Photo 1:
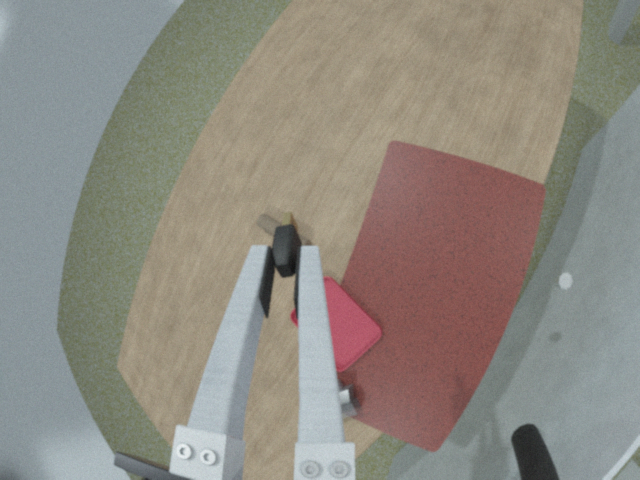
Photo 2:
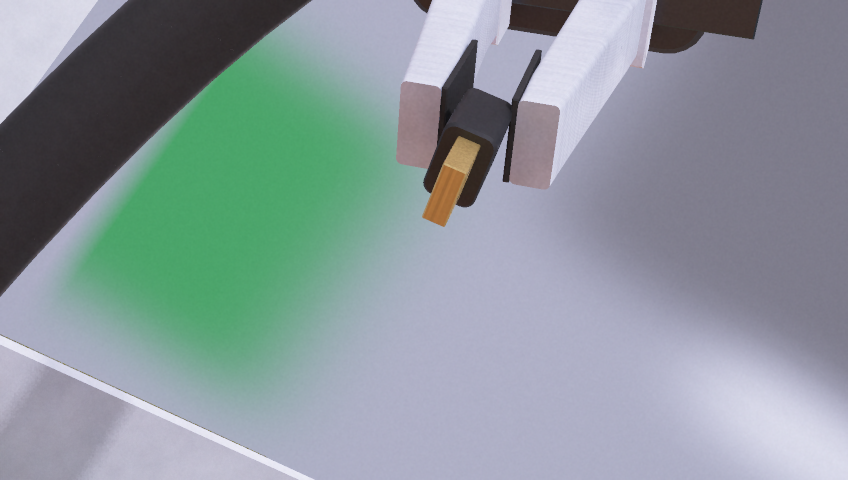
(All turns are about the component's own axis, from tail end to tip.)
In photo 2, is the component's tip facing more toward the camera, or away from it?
toward
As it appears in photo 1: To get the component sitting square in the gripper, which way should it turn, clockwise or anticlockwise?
clockwise
